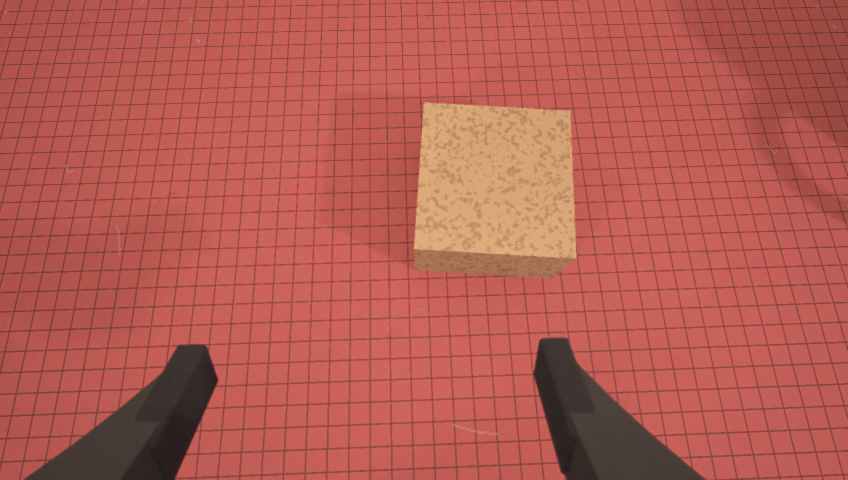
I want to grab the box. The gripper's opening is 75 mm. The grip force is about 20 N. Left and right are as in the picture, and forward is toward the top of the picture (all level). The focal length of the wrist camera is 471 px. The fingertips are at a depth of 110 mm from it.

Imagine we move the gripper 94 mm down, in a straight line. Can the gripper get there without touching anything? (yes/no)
no
